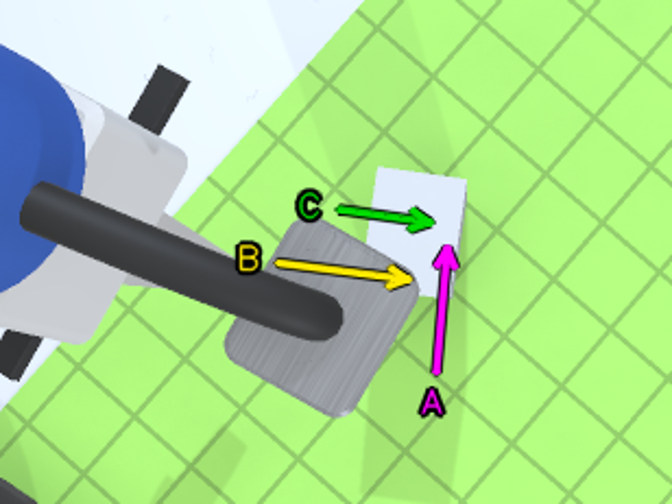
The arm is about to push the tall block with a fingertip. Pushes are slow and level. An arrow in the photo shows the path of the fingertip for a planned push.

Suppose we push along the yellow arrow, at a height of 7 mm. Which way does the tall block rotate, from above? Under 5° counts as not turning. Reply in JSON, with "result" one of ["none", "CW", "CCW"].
{"result": "CCW"}
